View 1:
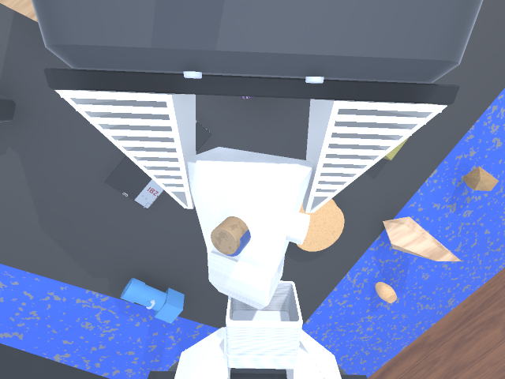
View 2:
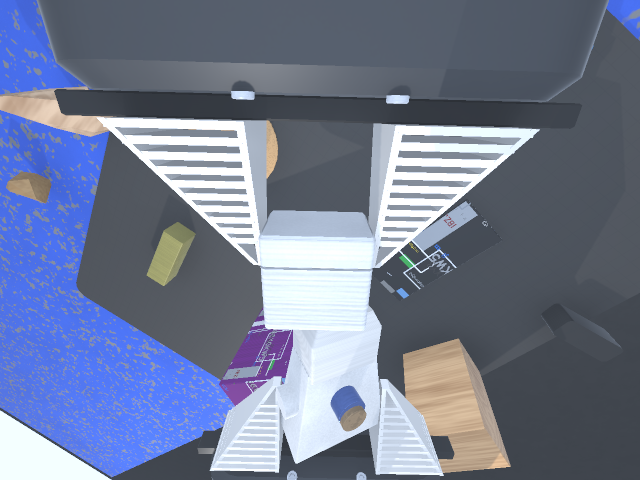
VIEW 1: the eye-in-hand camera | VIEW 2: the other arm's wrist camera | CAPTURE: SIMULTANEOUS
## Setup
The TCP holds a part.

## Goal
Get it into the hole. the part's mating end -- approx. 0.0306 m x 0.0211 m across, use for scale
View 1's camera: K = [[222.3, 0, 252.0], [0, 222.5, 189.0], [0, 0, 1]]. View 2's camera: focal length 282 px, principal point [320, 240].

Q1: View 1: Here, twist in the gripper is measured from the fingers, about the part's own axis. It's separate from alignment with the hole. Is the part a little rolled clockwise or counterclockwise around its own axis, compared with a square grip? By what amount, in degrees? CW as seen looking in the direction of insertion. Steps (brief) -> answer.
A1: Across its tip, its midline runs from [226, 279] to [267, 297]
Square in the fingers, that would run from [222, 287] to [269, 288]
So it's rolled about 25° clockwise
So: clockwise, 25°

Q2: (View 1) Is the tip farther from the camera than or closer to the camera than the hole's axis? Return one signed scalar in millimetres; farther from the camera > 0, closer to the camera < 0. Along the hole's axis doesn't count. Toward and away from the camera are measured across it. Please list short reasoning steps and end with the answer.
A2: View 1: tip at [246, 288], hole at [263, 299]
View 2: tip at [337, 305], hole at [315, 307]
Let g be the gap along the axis, d the offset away from view 1's camera, and s the offset to the right in view 1
s ≈ -8.7 mm
In view 1 it looks 4.4 mm out along the axis: 0.64 g + 0.77 d + 0.04 s = 4.4
In view 2 it looks -0.9 mm out along the axis: 0.79 g - 0.61 d + 0.02 s = -0.9
Solving: g = 2.3 mm, d = 4.2 mm
So: 4.2

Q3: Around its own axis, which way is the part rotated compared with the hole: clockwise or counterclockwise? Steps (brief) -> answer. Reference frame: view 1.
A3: Across its tip, its midline runs from [226, 279] to [267, 297]
Matched to the hole, that would run from [222, 287] to [269, 288]
So it's rolled about 25° clockwise
So: clockwise

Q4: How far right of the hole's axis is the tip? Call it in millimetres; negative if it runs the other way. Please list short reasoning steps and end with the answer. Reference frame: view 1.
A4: Tip at [246, 288], hole at [263, 299]
Gap along the axis ≈ 2.4 mm
Pushed straight in, it lands at [246, 291]
Its miss has a component of 17.6 px left
Scale that way ≈ 2.01 px/mm
Offset = 17.6 / 2.01 = 8.8 mm
So: -8.8

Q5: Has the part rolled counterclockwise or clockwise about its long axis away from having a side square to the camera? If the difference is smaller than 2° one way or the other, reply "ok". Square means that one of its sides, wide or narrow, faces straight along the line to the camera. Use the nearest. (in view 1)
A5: clockwise
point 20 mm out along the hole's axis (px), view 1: [265, 267]
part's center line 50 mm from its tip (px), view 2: [331, 393]
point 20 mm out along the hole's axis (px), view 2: [314, 347]
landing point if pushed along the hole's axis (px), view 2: [337, 300]

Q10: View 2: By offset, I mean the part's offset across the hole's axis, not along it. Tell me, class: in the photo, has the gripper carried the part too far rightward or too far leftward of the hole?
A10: It has carried it too far rightward.

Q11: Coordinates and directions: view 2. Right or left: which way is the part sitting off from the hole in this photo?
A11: right
